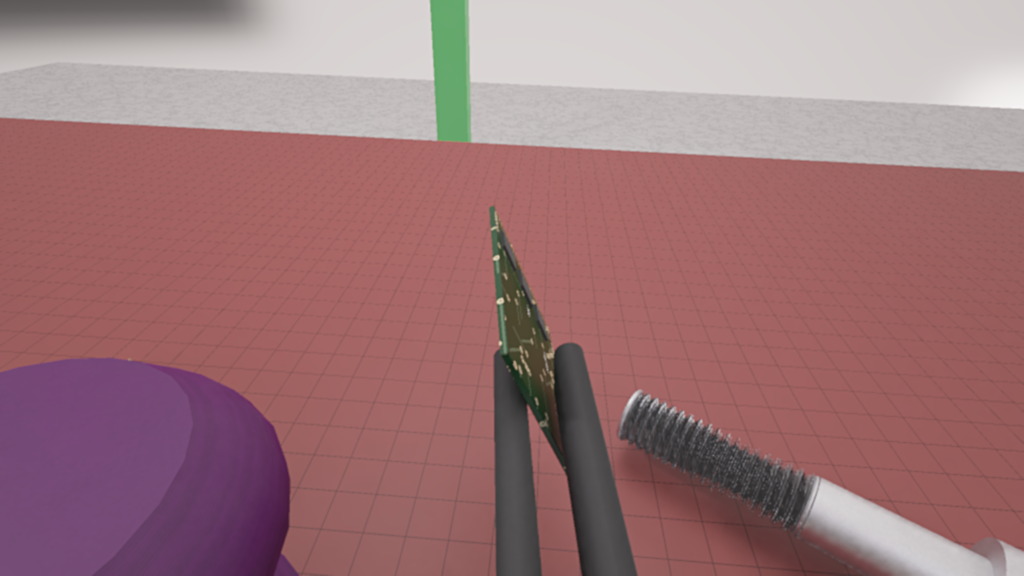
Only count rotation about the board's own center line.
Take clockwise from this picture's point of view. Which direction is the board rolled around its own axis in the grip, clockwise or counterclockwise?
Counterclockwise

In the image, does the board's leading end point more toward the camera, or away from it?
Away

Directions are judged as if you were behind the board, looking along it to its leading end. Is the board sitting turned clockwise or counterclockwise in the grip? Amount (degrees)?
18° counterclockwise
